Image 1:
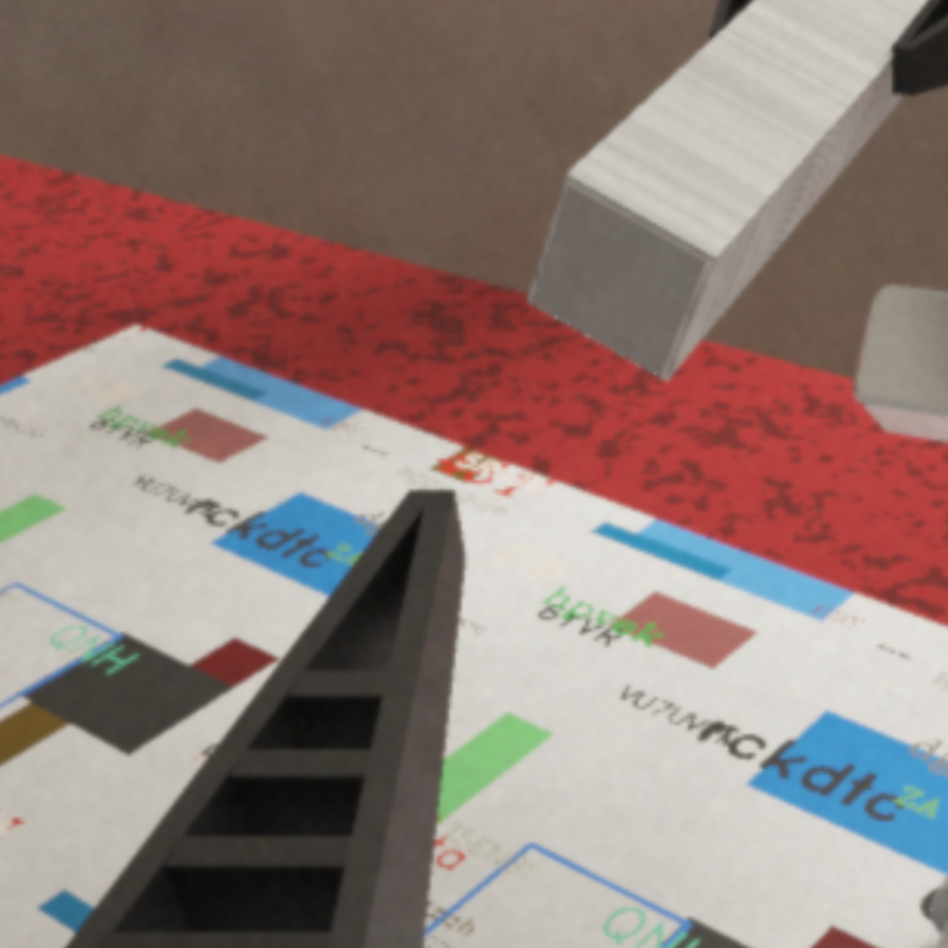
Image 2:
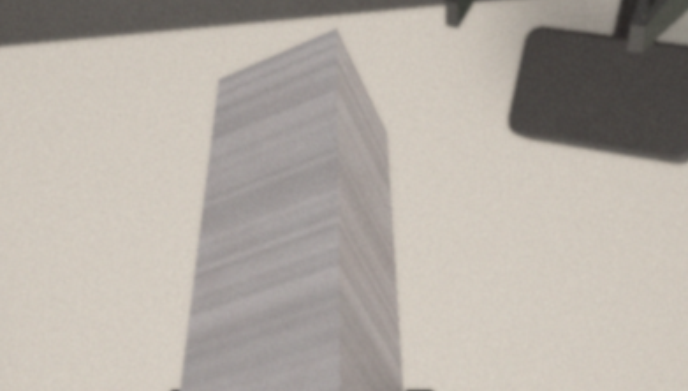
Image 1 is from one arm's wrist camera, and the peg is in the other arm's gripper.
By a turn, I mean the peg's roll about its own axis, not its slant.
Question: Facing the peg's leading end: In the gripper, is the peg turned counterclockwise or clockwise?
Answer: Clockwise
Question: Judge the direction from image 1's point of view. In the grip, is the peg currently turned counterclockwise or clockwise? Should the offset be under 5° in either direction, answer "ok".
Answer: Clockwise
